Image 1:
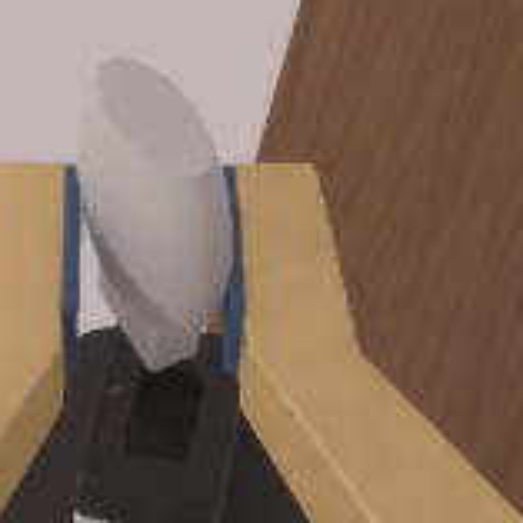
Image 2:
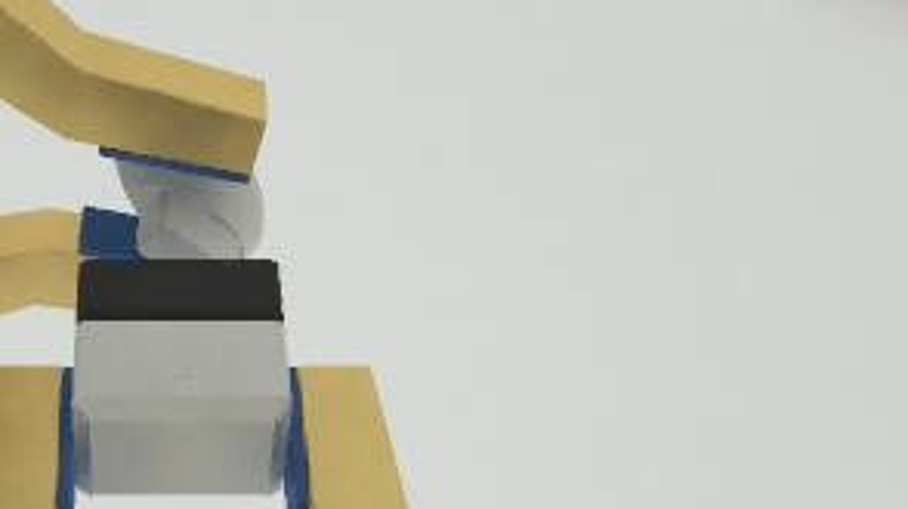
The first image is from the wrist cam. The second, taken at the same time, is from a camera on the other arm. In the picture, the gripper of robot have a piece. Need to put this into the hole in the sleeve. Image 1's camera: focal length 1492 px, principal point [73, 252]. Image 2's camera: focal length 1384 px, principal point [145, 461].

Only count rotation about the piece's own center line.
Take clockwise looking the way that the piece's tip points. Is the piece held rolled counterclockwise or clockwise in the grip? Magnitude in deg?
counterclockwise, 27°

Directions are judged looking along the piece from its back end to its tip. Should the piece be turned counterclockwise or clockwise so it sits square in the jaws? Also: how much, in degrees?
clockwise, 27°

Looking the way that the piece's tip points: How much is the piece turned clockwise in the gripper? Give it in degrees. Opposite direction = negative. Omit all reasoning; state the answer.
-27

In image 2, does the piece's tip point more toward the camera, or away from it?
toward
